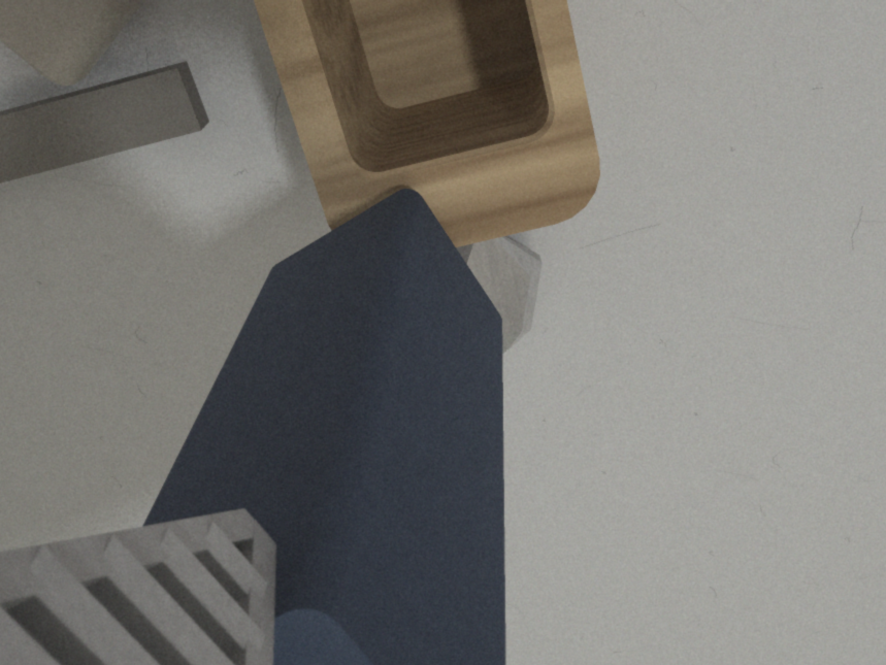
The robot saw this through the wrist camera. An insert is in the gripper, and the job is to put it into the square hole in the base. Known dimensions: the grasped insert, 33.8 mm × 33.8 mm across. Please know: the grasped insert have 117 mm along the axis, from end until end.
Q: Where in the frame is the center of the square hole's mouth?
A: [427, 54]
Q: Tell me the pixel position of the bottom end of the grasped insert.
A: [386, 300]
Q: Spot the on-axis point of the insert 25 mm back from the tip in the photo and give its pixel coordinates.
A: [373, 358]
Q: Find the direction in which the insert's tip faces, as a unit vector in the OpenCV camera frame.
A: [0.01, -0.45, 0.89]
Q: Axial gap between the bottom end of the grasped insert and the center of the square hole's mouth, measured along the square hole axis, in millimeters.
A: Hard to tell when looking along the axis: probably 0 to 12 mm. A look from the side would help.
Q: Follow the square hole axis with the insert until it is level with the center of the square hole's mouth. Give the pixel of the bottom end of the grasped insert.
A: [389, 290]
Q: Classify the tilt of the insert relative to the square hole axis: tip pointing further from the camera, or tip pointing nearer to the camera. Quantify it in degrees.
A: 0.0 degrees
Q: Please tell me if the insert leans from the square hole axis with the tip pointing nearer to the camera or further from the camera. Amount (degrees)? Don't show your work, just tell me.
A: 0.0 degrees
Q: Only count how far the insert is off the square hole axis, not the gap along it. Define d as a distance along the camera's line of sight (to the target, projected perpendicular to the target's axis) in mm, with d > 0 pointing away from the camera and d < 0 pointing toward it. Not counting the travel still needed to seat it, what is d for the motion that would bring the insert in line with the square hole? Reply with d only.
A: -45.6
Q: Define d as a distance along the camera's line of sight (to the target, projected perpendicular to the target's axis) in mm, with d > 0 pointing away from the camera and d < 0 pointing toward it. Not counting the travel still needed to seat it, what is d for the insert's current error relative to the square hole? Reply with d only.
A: 45.6
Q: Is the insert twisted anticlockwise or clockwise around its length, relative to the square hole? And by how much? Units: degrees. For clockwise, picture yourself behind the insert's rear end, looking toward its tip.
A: 17.4 degrees anticlockwise
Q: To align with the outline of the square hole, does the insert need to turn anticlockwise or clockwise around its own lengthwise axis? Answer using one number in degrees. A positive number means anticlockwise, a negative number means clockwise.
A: -17.4
